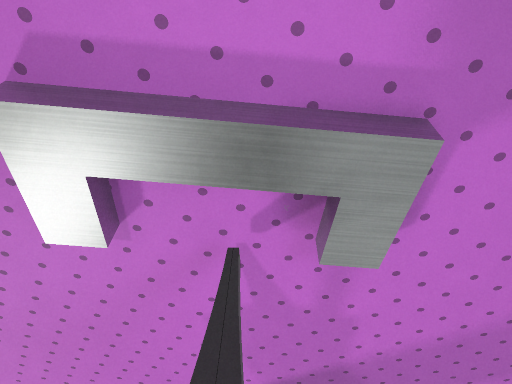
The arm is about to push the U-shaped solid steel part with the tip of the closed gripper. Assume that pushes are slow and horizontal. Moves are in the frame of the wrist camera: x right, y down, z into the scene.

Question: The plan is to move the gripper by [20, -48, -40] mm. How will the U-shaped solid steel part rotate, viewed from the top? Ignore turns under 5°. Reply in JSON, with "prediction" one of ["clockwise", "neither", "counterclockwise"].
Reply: {"prediction": "counterclockwise"}

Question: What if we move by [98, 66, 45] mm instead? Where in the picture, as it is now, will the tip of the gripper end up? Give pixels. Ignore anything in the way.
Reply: [402, 348]

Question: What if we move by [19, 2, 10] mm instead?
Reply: [273, 253]

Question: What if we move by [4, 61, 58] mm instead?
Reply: [246, 330]

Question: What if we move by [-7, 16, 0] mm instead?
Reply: [219, 287]
